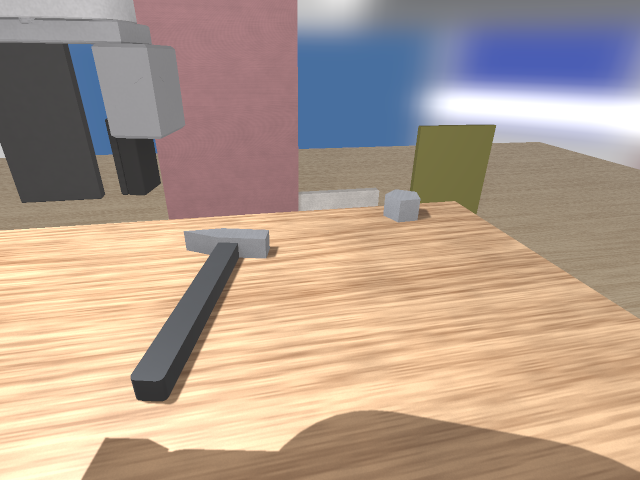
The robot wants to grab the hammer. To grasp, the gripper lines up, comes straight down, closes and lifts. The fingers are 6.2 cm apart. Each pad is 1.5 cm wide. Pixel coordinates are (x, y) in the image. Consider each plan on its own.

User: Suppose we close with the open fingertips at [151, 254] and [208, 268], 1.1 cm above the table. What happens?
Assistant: A finger hits the hammer on the way in.

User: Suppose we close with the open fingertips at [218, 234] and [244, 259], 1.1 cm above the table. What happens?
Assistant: It's held firmly, and lifts cleanly.

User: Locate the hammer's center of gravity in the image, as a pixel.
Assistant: [231, 248]
